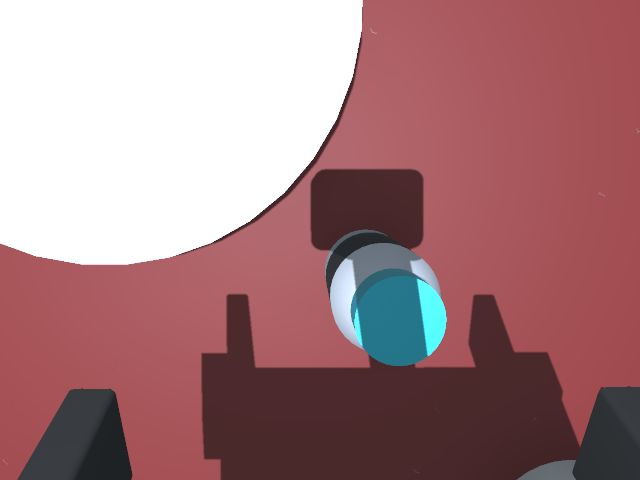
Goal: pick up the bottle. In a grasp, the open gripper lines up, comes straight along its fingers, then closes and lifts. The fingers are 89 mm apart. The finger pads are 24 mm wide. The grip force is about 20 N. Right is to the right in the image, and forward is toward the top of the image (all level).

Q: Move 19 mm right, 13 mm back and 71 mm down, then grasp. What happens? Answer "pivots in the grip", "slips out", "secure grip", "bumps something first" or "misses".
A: slips out

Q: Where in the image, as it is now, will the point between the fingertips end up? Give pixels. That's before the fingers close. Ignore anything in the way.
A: [392, 364]

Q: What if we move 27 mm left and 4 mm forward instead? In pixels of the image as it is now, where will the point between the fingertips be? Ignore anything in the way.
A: [216, 408]

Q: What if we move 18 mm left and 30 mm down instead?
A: [273, 373]

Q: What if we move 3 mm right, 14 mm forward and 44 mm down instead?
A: [352, 304]

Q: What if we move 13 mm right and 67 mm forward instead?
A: [427, 78]
